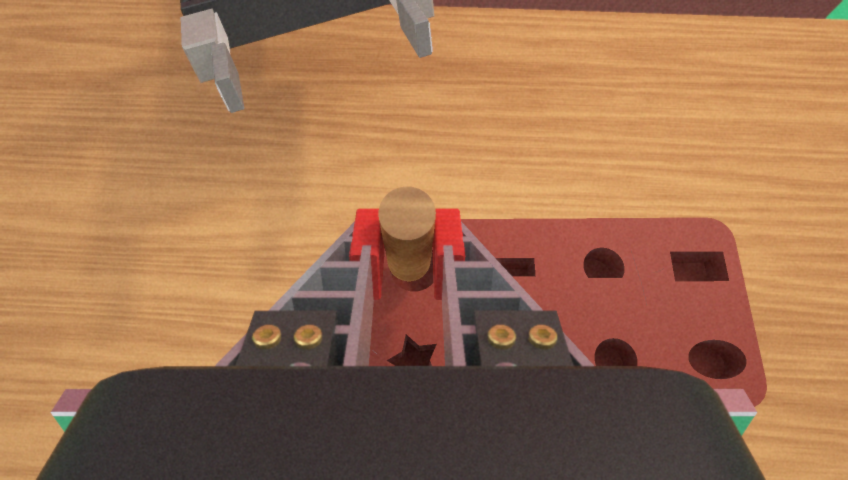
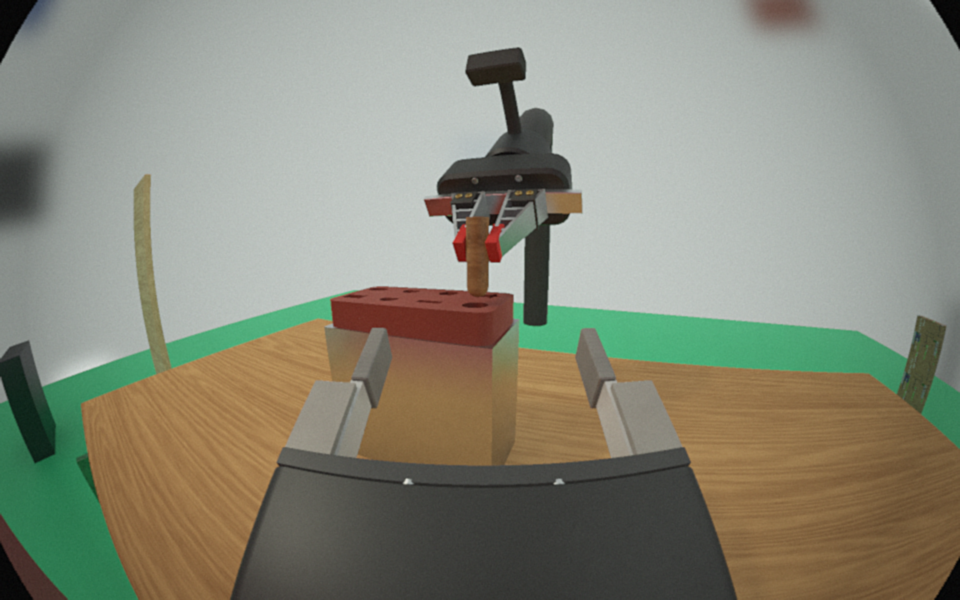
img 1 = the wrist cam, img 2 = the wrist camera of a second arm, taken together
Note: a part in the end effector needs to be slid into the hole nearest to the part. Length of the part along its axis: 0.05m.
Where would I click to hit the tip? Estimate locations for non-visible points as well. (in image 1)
[409, 265]

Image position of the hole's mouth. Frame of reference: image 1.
[414, 267]

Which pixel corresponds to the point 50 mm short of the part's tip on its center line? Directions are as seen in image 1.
[407, 213]

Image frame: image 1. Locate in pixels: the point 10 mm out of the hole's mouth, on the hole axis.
[413, 259]

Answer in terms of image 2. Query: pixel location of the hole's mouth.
[475, 305]

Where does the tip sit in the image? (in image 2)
[477, 296]

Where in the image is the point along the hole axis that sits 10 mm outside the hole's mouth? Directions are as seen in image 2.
[474, 289]

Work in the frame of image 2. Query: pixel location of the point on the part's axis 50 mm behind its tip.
[477, 218]

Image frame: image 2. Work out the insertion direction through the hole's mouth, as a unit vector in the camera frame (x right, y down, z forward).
[0.00, 0.98, 0.22]

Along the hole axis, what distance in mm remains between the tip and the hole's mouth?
5.3 mm

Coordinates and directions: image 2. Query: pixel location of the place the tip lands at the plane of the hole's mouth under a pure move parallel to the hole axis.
[477, 305]

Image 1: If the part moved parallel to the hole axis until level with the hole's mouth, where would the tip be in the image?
[409, 269]

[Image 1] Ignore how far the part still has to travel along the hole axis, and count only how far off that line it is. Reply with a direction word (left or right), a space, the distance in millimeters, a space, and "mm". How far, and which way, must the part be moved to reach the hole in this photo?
right 1.7 mm

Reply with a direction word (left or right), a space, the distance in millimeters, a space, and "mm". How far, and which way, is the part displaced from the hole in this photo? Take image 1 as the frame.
left 1.7 mm

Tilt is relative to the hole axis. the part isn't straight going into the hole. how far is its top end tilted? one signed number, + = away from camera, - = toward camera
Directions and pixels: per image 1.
-3°

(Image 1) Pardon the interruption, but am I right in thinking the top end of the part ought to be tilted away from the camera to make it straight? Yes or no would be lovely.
Yes
